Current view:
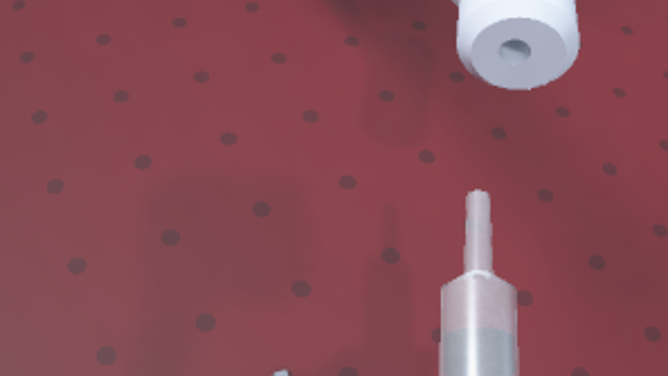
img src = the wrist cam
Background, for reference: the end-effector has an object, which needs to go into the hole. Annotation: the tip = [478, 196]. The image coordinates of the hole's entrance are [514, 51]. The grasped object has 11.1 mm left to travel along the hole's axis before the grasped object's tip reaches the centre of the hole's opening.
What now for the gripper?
Tilt the object's back end 9° to the near side, pivoting on its tip. Move the object 6.4 mm right and 25.8 mm to the near side. Then slide it straight in.
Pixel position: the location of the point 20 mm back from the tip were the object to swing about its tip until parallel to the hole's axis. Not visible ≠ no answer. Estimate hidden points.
[477, 288]
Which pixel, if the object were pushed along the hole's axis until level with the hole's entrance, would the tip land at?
[479, 151]
